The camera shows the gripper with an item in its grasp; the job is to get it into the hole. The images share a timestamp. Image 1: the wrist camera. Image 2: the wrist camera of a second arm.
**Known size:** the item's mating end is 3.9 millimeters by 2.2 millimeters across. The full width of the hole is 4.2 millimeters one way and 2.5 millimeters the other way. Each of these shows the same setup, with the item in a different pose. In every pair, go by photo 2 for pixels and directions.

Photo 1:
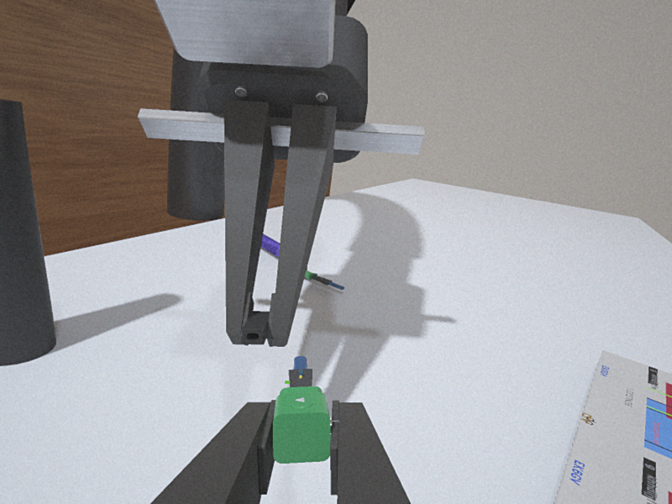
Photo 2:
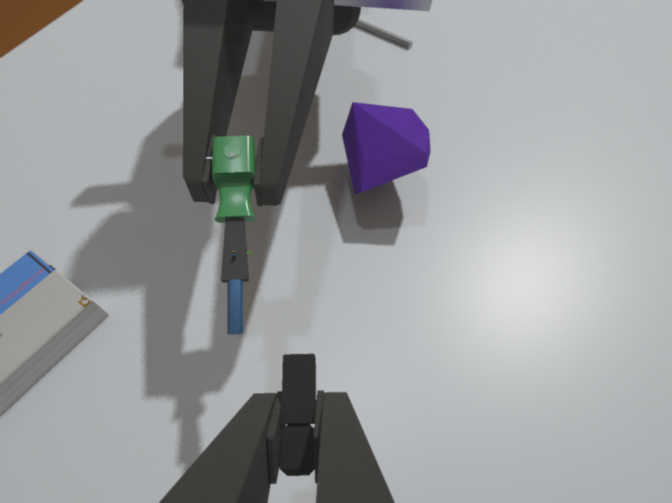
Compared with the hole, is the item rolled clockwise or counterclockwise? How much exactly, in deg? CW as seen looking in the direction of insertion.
Counterclockwise, 3°
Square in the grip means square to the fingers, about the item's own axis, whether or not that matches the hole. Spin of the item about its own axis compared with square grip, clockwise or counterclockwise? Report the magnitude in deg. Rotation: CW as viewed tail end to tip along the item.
0°
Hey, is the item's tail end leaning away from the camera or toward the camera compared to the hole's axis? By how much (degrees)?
Toward, 4°
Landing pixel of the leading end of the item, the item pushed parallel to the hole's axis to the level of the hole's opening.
(233, 360)
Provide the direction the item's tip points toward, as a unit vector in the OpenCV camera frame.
[0.08, 0.94, -0.33]

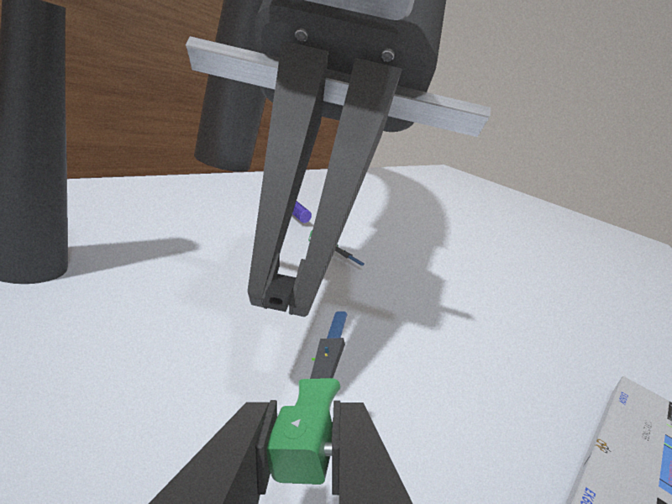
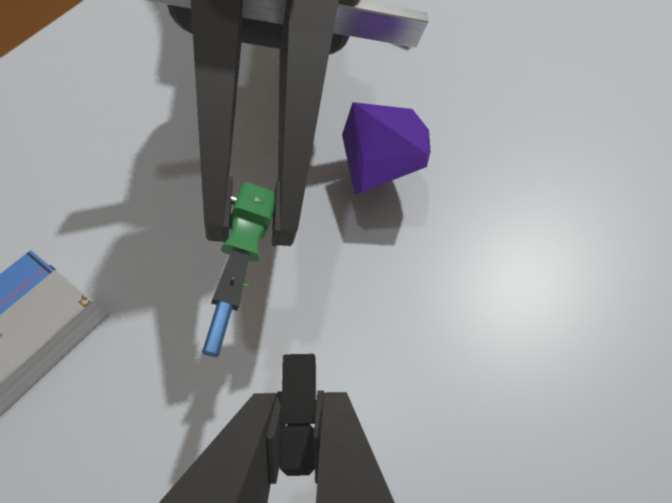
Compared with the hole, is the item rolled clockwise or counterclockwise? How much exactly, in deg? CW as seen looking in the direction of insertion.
Counterclockwise, 21°
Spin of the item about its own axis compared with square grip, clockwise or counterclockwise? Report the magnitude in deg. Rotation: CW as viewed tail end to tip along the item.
Counterclockwise, 11°
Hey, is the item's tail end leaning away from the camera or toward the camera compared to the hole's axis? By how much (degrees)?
Away, 16°
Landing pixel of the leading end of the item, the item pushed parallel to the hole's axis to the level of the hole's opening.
(210, 357)
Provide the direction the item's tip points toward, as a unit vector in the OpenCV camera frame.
[-0.08, 0.75, -0.66]

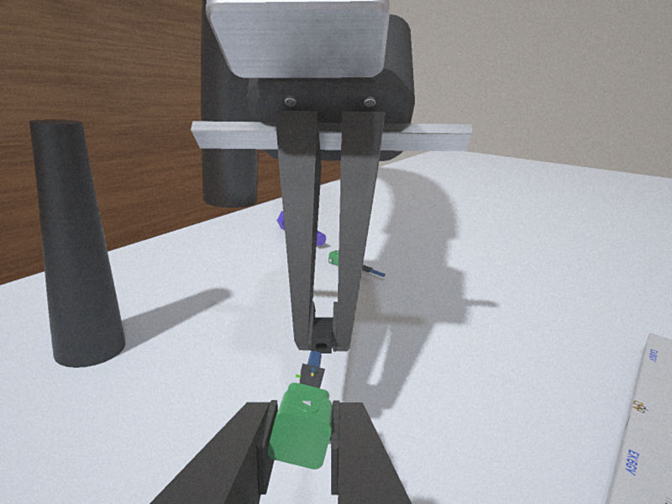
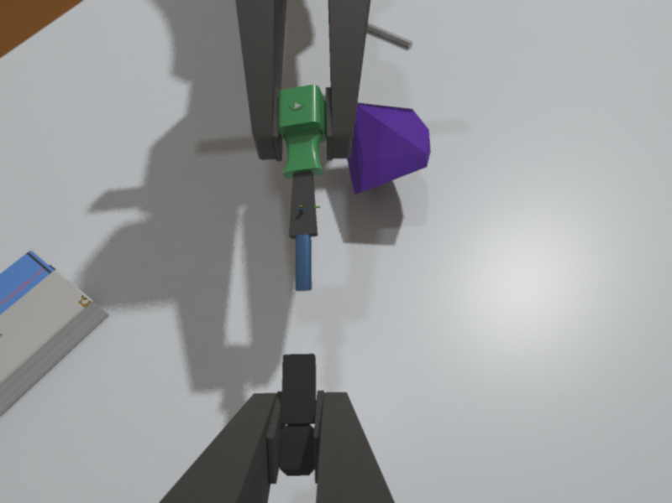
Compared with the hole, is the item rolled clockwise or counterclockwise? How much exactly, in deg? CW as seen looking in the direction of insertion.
Clockwise, 14°
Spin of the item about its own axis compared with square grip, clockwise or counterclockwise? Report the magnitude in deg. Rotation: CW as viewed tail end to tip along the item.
Clockwise, 14°
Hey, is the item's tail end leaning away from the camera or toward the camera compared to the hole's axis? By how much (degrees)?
Toward, 6°
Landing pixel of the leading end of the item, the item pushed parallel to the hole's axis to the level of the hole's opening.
(303, 352)
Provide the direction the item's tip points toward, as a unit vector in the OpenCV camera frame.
[0.03, 0.95, -0.30]

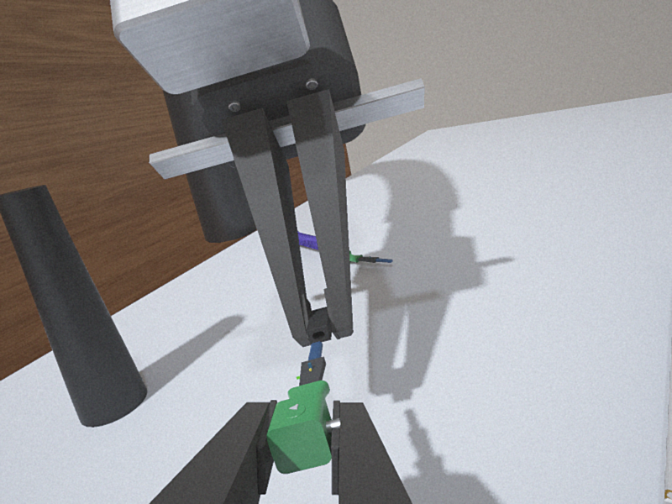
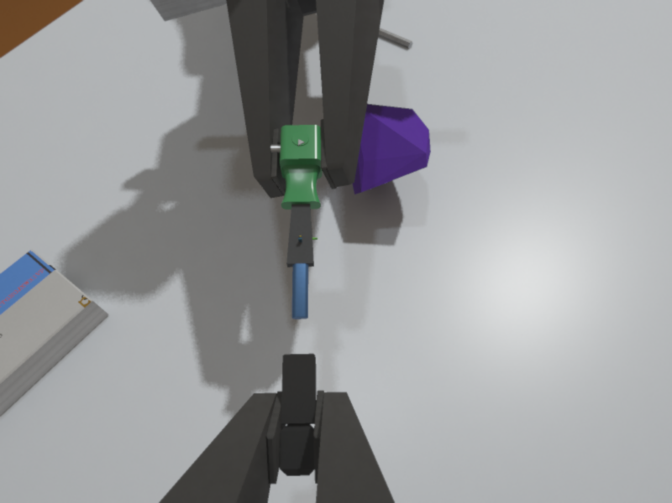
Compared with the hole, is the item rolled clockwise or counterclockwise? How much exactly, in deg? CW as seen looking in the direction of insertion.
0°
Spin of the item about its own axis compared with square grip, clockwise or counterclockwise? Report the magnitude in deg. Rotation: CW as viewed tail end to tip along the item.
Counterclockwise, 16°
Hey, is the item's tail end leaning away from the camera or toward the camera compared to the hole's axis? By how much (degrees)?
0°
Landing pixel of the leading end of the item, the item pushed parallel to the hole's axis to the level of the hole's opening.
(299, 355)
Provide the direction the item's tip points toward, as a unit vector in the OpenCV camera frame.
[0.02, 0.91, -0.40]
